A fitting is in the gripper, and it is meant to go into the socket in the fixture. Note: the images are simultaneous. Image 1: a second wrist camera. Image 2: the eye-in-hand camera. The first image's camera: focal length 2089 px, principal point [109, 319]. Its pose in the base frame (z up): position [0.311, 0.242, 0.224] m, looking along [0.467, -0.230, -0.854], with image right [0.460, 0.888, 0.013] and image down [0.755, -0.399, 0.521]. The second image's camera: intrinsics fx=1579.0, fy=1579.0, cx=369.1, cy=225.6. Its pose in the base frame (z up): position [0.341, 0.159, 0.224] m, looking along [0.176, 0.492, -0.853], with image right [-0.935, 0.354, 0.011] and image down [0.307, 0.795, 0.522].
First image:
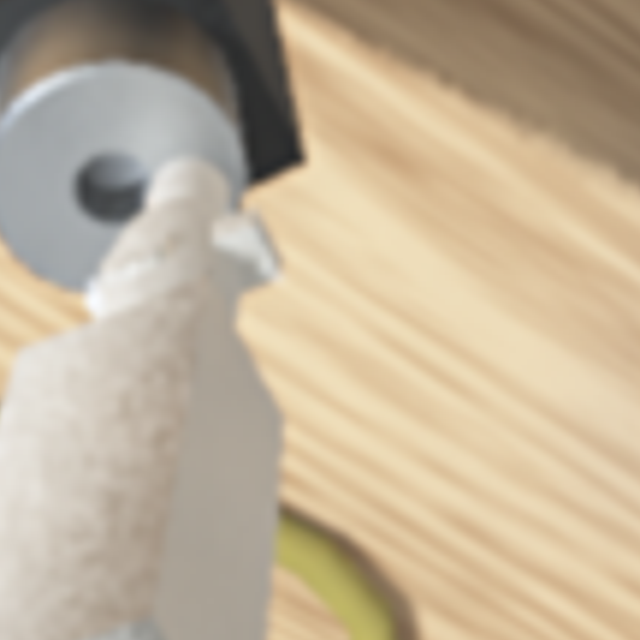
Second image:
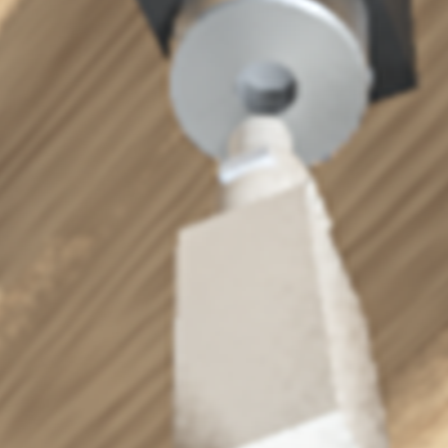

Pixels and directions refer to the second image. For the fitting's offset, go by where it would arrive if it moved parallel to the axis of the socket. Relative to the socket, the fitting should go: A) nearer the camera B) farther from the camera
A
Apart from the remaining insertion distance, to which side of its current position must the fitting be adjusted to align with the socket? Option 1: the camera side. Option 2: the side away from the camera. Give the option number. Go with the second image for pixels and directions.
1
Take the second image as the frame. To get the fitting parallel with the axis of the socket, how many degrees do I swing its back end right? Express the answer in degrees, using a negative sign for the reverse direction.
-4
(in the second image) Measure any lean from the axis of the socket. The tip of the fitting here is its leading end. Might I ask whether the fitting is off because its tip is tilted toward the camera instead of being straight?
No
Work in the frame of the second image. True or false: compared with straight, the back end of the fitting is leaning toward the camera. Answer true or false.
true
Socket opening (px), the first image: [114, 188]
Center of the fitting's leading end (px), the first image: [190, 193]
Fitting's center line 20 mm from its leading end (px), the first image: [162, 333]
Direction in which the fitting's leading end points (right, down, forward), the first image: [0.12, -0.45, 0.88]
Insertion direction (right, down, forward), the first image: [-0.01, -0.52, 0.85]
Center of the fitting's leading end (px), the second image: [260, 142]
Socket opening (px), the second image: [267, 88]
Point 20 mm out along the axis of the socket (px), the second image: [255, 206]
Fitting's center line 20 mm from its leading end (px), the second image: [269, 238]
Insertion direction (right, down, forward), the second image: [-0.01, -0.52, 0.85]
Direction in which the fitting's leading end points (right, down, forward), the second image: [-0.10, -0.41, 0.90]
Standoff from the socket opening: 0.5 mm
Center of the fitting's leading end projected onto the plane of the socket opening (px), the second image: [260, 140]
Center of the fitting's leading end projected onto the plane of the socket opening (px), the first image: [190, 190]
